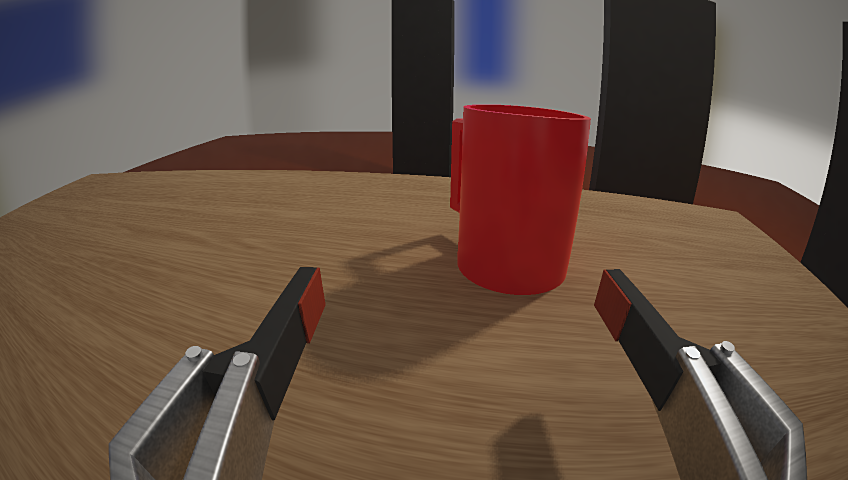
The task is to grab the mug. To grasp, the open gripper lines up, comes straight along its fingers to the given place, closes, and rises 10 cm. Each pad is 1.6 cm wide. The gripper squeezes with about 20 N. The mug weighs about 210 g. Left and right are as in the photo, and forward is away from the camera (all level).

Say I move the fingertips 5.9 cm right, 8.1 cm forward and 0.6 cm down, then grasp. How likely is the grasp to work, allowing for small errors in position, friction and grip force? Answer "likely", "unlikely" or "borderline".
borderline
